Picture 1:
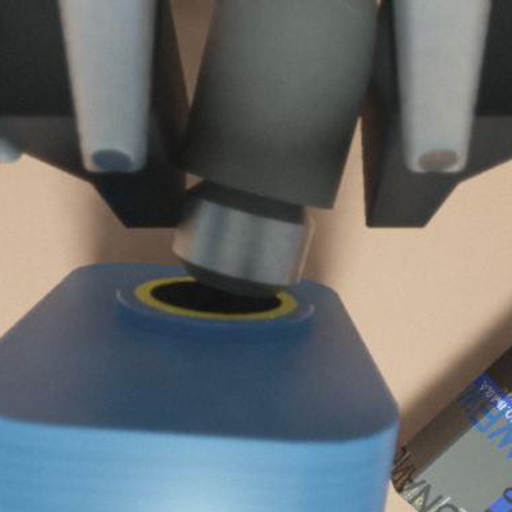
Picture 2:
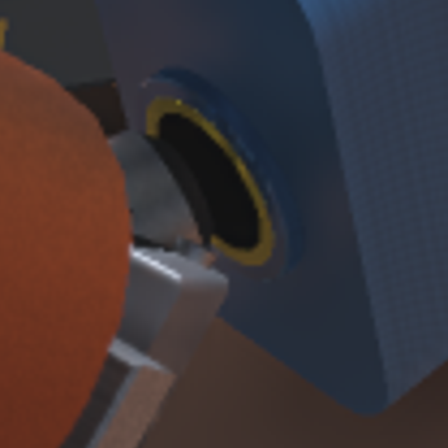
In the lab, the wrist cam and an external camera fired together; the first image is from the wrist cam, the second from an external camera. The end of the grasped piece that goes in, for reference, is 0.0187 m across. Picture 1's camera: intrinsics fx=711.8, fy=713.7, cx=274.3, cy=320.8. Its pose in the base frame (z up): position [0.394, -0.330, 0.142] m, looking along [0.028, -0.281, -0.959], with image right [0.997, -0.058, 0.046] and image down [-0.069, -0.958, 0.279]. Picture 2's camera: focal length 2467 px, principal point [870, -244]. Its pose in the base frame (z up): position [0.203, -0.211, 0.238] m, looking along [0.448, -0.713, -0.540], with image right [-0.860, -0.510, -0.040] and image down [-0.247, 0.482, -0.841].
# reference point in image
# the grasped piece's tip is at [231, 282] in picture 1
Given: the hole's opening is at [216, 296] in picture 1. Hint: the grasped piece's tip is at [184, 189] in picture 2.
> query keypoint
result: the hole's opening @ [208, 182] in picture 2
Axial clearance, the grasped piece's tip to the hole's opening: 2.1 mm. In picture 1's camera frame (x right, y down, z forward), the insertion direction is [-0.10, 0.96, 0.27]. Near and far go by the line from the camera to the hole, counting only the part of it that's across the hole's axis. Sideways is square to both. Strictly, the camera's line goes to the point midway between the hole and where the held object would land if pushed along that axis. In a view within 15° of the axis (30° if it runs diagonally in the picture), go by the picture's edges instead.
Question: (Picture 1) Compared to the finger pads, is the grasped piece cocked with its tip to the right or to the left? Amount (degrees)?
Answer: 14.9 deg left

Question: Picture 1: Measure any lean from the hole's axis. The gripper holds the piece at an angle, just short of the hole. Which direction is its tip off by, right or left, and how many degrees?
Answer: Left, 9.3 degrees

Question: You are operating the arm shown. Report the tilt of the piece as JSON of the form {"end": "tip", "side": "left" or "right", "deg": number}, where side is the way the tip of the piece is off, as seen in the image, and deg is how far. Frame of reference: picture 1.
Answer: {"end": "tip", "side": "left", "deg": 9.3}

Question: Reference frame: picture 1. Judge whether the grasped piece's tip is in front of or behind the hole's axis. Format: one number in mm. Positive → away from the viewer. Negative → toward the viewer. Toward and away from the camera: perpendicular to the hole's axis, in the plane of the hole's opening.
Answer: 0.7

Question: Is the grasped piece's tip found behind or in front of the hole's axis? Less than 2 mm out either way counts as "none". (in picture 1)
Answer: none

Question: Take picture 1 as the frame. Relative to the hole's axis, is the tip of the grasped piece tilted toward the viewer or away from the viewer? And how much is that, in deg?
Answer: 0.9 deg toward
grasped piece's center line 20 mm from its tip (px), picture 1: [267, 144]
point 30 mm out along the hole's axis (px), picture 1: [233, 77]
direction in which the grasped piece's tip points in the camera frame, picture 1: [-0.26, 0.94, 0.24]
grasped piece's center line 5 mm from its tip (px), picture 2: [146, 209]
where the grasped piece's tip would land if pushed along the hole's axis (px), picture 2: [199, 179]
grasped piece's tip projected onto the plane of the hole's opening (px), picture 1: [230, 296]

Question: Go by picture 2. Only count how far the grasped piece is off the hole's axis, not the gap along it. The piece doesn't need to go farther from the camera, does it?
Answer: No, it doesn't.

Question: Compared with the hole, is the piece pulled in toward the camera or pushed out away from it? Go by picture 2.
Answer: Pushed out
